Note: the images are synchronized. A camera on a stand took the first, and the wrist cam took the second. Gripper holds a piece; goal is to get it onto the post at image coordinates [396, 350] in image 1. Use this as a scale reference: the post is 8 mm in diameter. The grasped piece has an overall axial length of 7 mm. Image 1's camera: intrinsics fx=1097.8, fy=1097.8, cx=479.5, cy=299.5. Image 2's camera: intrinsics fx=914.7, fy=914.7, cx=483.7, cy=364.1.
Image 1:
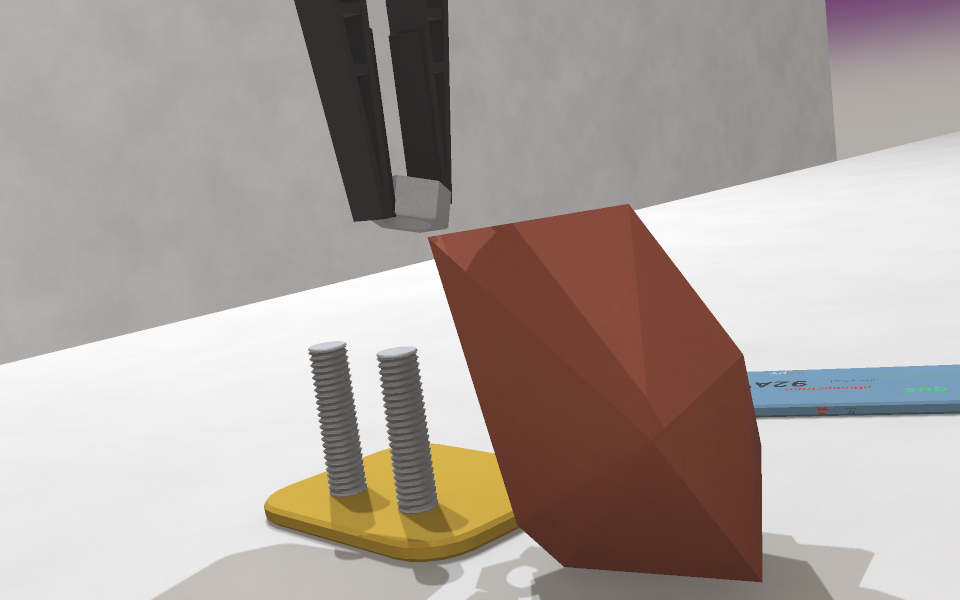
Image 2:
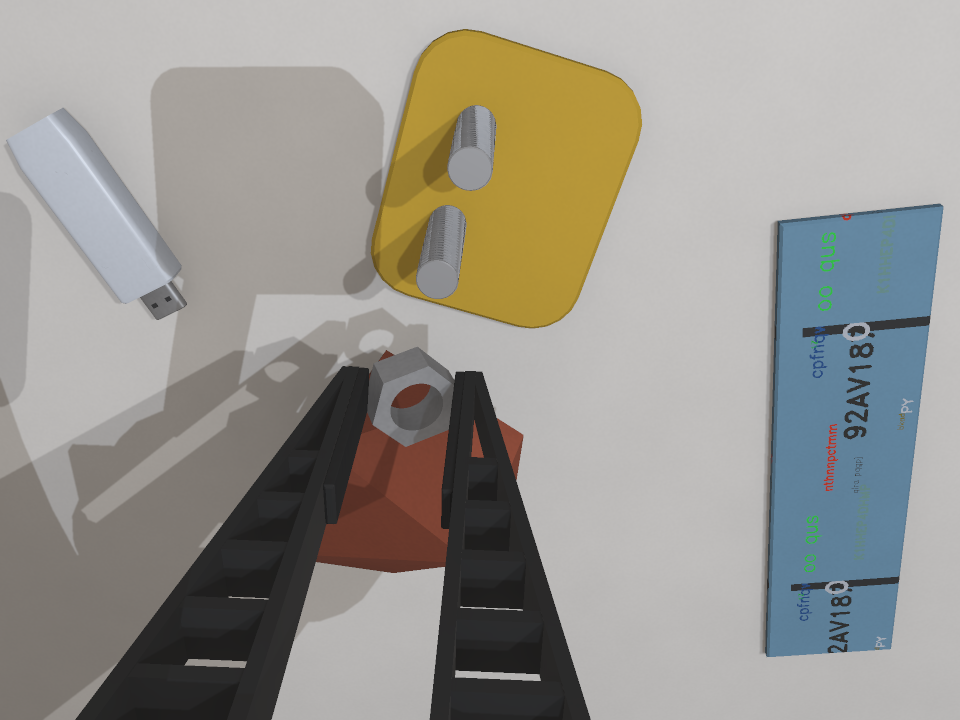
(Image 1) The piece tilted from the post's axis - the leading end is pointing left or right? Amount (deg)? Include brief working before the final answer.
Leading end at [407, 223]
10 mm back along its center line: [412, 169]
If it were straight, that would be at [399, 167]
The difference has a component of 12.5 px right
At about 5.66 px/mm, that's 12.5 / 5.66 = 2.2 mm
Its tail end leans asin(2.2 / 10) = 13° that way, so its leading end points left
Answer: 13° left
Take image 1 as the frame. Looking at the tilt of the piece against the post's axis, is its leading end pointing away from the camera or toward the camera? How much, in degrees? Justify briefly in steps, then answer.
If it were straight, the piece would be seen about 86° from end-on
It's seen about 103° from end-on
Its tail end leans 103 - 86 = 17° away from the camera, so its leading end points toward the camera
Answer: 17° toward
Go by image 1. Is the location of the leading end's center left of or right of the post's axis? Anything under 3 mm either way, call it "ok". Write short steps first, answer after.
Leading end at [407, 223], post at [396, 350]
Gap along the axis ≈ 23.8 mm
Pushed straight on, it lands at [425, 354]
Its miss has a component of 27.7 px right
Scale that way ≈ 5.47 px/mm
Offset = 27.7 / 5.47 = 5.1 mm
Answer: Right
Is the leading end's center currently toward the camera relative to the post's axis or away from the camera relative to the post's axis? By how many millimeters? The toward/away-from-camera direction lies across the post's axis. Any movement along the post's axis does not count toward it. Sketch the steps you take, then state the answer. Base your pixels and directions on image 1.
Image 1: leading end at [407, 223], post at [396, 350]
Image 2: leading end at [405, 385], post at [437, 280]
Let g be the gap along the axis, d the offset away from image 1's camera, and s the offset to the right in image 1
s ≈ 5.1 mm
In image 1 it looks 21.9 mm out along the axis: 0.98 g + 0.18 d = 21.9
In image 2 it looks 17.7 mm out along the axis: 0.41 g - 0.64 d + 0.65 s = 17.7
Solving: g = 23.7 mm, d = -7.3 mm
Answer: 7.3 mm toward
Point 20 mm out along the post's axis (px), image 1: [381, 244]
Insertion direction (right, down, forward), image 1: [0.12, 0.98, 0.15]
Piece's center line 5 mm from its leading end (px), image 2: [413, 401]
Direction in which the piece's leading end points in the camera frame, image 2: [-0.33, -0.48, 0.81]
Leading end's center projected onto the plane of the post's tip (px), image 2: [419, 321]
